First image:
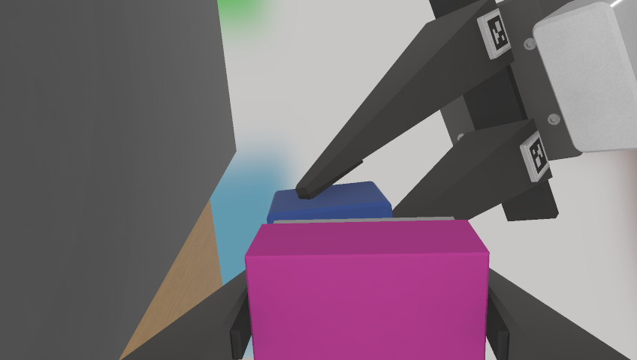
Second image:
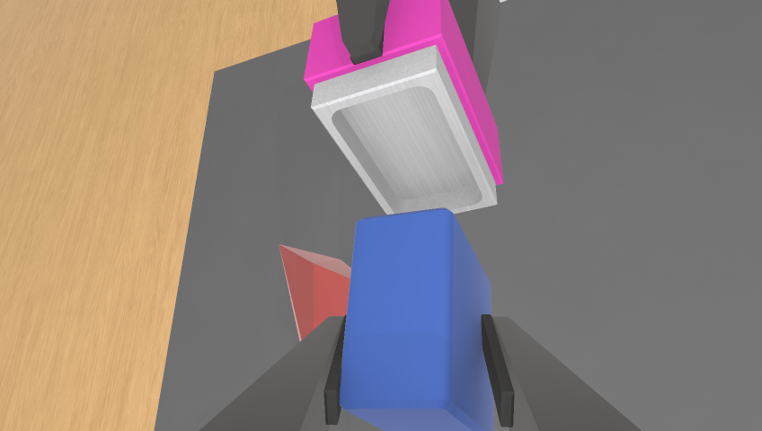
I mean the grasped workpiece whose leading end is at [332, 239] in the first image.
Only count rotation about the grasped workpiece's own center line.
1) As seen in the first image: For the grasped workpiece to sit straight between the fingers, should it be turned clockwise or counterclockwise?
counterclockwise
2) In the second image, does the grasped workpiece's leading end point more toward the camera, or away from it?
away
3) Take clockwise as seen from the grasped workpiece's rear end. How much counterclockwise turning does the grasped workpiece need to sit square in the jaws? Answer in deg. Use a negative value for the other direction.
-18
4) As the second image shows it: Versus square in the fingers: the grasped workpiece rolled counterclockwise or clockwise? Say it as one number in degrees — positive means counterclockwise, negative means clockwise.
18
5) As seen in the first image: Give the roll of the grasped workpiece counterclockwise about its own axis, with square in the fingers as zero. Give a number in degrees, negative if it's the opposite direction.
-18
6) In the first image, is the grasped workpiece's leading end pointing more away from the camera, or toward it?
toward
